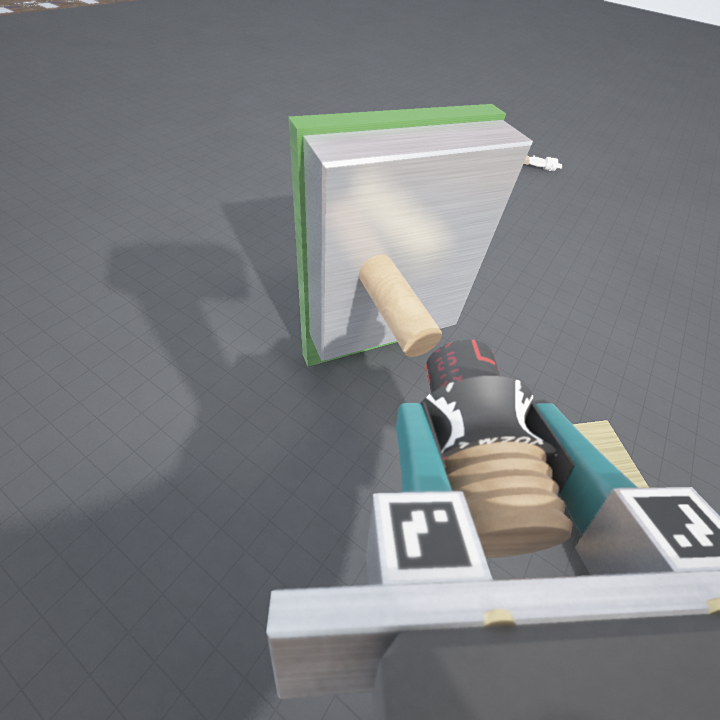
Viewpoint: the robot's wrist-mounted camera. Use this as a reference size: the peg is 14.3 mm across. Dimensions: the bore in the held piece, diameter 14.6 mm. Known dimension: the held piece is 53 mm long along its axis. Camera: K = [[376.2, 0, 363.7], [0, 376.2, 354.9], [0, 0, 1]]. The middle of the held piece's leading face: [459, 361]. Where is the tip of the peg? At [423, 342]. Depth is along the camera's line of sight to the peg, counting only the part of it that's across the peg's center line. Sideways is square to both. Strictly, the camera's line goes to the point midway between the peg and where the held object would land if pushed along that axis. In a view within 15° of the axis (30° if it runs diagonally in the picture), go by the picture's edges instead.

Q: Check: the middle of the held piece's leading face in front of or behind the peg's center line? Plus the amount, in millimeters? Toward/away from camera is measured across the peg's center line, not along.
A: In front, 0.4 mm
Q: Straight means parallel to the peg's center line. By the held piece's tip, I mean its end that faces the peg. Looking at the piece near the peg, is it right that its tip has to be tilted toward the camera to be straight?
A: Yes
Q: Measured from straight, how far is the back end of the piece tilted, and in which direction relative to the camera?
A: 13.7°, toward the camera
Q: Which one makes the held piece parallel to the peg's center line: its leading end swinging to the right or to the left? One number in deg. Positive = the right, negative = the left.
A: -15.4
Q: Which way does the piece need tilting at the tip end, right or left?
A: Left
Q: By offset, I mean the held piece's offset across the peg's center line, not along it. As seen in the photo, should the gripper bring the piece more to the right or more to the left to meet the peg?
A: It should bring it more to the left.
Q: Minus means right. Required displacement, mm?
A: 6.2 mm
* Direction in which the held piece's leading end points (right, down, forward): [-0.05, -0.76, 0.65]
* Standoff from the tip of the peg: 13.1 mm
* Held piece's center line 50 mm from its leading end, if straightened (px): [566, 516]
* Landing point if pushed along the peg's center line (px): [438, 331]
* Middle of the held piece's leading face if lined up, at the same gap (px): [442, 372]
